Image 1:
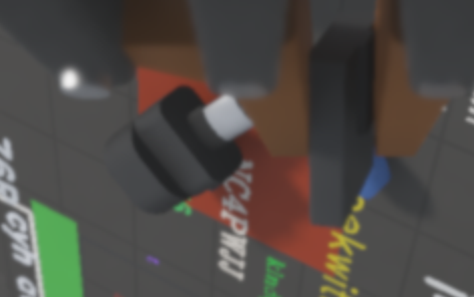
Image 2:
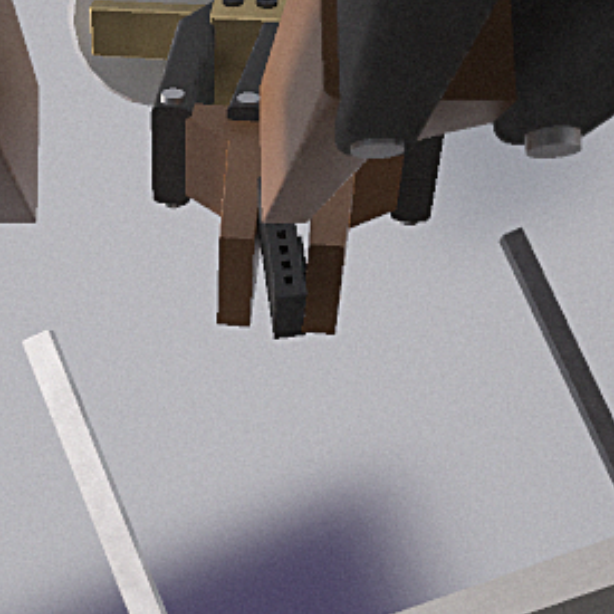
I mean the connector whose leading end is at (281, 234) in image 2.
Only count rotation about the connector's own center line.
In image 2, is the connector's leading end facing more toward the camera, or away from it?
Toward
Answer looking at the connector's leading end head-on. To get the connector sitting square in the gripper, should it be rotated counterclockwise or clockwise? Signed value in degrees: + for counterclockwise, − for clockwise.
-13
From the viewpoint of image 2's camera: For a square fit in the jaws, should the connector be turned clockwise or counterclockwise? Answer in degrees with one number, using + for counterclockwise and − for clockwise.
-13
